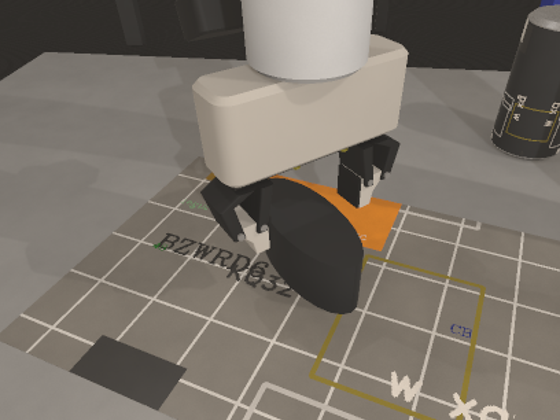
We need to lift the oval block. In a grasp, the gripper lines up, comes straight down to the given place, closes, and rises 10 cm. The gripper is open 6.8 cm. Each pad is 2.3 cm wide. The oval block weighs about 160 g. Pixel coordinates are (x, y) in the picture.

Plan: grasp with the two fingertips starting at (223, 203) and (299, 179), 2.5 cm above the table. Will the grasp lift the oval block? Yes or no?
No
